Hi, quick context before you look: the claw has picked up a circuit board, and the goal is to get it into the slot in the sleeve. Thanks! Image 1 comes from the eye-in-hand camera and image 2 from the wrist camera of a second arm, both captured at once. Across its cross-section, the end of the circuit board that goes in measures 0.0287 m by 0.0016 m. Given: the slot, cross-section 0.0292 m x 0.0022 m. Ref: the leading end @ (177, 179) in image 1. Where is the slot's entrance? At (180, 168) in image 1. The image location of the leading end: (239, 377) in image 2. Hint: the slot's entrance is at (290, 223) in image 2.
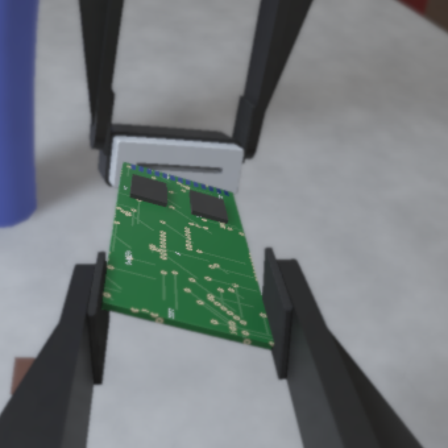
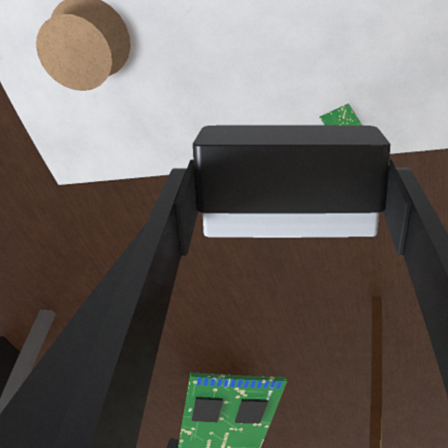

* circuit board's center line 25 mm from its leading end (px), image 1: (181, 219)
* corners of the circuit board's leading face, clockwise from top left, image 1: (123, 161), (233, 192), (230, 197), (121, 167)
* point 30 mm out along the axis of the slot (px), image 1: (207, 193)
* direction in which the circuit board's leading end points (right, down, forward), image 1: [-0.02, -0.44, 0.90]
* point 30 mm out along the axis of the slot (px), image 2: (289, 317)
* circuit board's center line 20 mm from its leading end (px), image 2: (229, 414)
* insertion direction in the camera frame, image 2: [0.00, -0.95, -0.31]
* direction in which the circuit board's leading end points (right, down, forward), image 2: [0.22, -0.89, -0.41]
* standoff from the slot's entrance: 46.8 mm
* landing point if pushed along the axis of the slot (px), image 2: (232, 237)
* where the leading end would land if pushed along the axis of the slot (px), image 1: (139, 141)

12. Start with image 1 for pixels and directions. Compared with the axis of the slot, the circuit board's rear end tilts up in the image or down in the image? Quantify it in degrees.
down, 5 degrees

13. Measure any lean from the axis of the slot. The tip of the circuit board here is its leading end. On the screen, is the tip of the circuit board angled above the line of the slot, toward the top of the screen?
Yes

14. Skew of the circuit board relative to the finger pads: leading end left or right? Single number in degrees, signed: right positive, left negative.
0

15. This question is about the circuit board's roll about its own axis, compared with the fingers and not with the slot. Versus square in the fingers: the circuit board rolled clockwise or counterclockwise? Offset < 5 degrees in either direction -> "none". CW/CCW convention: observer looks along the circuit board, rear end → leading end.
clockwise

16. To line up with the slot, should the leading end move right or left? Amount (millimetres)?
right, 13.3 mm

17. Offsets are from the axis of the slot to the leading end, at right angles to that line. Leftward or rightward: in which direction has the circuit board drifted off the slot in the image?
Leftward

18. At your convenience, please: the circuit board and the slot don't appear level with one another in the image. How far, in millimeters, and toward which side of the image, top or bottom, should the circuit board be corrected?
Toward the bottom, 9.6 mm

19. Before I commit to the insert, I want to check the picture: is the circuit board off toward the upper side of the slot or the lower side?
It's off toward the upper side in the picture.

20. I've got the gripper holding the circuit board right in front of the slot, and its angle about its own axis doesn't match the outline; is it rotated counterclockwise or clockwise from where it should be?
It's rotated 9° clockwise from where it should be.
